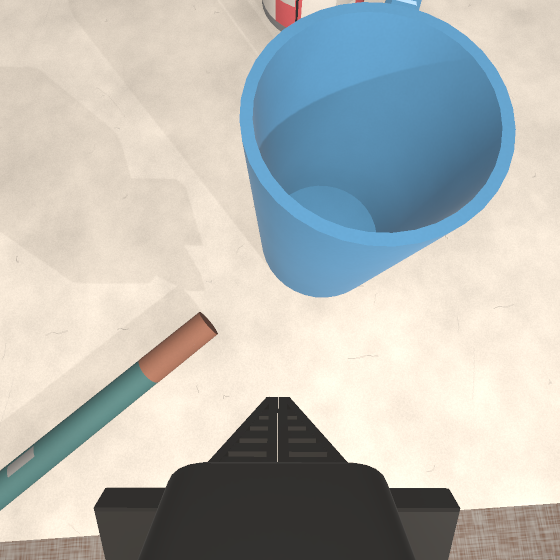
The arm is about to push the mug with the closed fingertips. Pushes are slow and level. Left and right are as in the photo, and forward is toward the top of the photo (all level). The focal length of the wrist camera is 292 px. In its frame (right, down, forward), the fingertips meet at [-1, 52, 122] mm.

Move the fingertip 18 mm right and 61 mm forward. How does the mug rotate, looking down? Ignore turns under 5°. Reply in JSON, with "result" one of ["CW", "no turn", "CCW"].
{"result": "no turn"}

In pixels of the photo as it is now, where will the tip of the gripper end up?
[317, 262]
